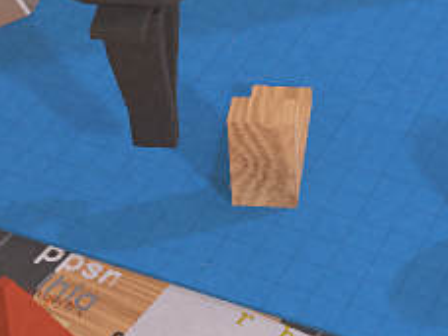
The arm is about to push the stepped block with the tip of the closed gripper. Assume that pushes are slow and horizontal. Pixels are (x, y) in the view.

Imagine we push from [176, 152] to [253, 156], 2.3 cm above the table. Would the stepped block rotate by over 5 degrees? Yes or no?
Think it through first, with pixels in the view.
In the view, it goes mostly right.
The center of mass is at [269, 144]. Projected to the push's height, it's at [269, 135].
The push's line passes below the center of mass.
Pushing right, below the center of mass, turns it counterclockwise.
Answer: Yes
